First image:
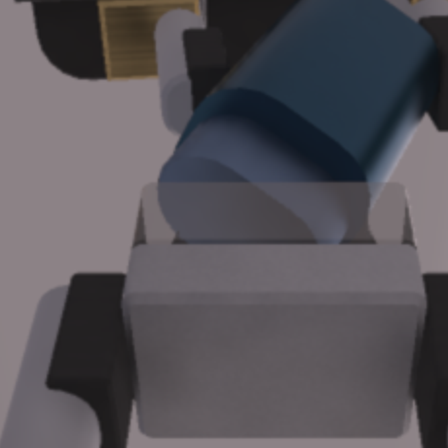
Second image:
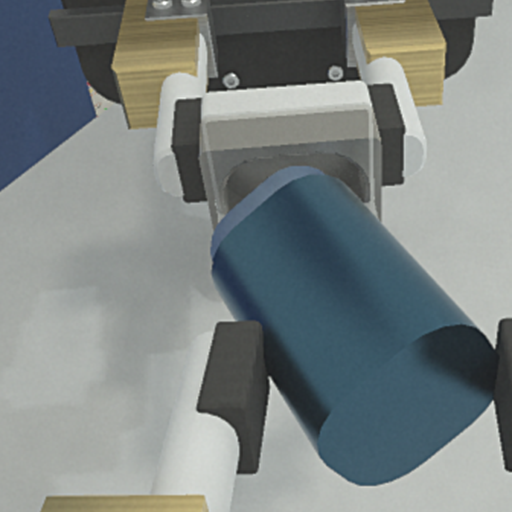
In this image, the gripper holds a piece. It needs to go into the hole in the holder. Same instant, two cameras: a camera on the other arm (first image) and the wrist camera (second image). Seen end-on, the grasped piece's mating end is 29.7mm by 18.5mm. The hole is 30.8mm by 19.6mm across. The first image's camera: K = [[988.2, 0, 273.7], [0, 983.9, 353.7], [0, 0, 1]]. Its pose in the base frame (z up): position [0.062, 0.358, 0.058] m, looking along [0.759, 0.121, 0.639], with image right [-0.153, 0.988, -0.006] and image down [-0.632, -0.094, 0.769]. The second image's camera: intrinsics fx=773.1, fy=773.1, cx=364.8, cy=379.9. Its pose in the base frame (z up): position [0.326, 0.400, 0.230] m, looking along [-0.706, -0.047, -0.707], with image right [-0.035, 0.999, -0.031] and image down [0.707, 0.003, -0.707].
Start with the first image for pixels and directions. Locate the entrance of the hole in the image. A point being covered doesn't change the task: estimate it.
(274, 257)
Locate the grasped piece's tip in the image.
(237, 227)
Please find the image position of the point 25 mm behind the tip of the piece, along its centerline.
(294, 149)
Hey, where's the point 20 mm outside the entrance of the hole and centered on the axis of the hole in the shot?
(274, 183)
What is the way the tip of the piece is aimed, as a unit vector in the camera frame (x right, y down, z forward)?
[-0.36, 0.63, -0.69]
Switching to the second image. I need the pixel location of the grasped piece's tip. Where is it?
(270, 221)
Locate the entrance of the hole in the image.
(295, 198)
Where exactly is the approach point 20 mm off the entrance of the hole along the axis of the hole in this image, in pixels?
(301, 257)
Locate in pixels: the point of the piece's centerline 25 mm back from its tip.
(323, 291)
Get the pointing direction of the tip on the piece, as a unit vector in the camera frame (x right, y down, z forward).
[-0.47, -0.64, 0.60]
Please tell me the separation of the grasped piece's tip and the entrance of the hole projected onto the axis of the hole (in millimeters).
7.9
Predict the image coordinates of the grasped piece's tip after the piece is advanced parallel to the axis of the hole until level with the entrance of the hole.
(269, 199)
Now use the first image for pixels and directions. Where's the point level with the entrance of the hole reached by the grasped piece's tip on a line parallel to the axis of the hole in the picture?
(236, 258)
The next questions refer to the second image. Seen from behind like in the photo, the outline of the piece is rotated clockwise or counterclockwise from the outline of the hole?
counterclockwise
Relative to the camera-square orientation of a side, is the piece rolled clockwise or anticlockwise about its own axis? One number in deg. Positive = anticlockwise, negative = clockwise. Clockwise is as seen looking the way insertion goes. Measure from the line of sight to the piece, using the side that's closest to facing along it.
4
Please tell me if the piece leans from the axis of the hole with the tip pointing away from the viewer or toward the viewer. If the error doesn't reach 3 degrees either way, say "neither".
neither
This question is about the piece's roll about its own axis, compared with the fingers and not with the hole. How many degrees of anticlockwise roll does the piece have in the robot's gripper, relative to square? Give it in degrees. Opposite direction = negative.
28
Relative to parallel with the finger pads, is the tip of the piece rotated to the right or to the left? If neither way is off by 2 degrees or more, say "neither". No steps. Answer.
left
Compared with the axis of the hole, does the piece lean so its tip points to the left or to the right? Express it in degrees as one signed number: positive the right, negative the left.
-21
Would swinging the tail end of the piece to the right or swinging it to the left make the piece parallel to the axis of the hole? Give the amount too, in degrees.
21 degrees left
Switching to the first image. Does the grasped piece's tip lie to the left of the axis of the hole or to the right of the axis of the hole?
left
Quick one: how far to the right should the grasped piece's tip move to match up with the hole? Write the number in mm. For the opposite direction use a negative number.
5.6
